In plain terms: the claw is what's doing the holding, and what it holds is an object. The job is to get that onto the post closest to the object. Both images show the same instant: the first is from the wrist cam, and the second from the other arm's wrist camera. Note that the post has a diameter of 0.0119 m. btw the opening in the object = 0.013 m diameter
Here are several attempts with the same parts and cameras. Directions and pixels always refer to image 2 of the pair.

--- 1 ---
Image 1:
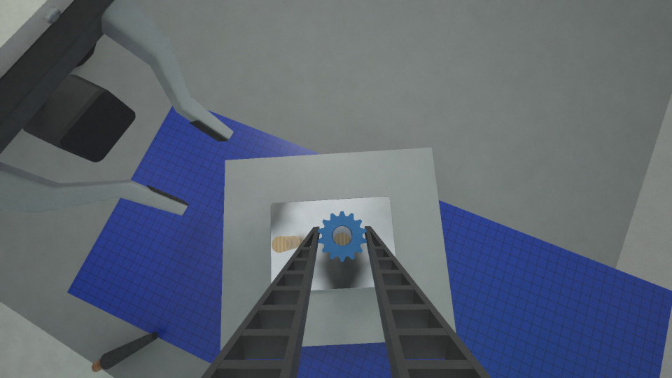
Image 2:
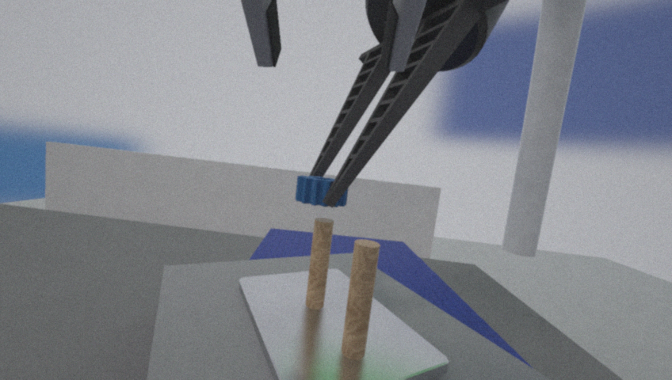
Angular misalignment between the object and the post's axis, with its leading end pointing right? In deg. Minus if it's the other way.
0

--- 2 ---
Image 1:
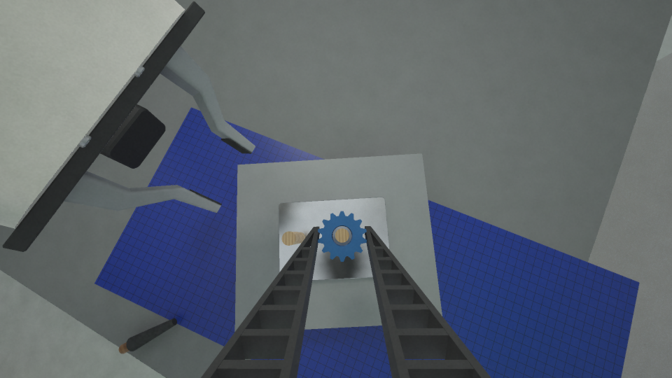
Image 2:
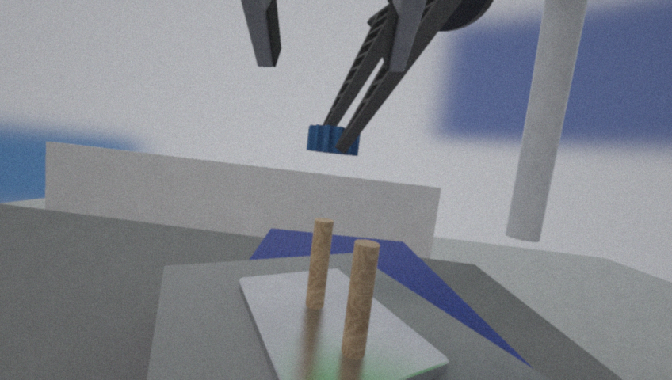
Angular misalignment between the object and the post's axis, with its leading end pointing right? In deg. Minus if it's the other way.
0

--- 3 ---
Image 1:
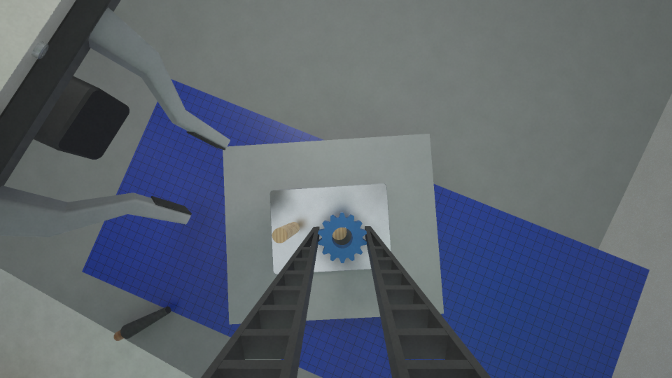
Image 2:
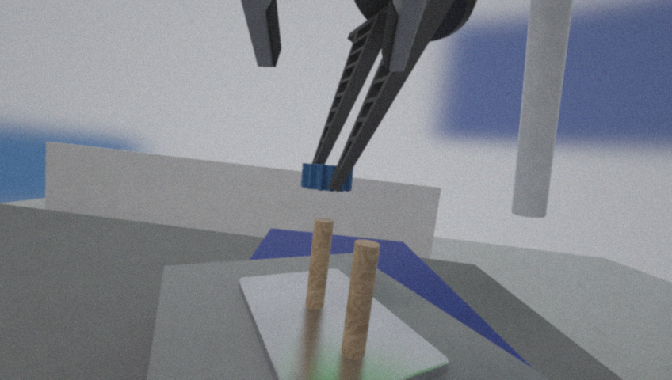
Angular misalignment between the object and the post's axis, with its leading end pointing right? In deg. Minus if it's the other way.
+2
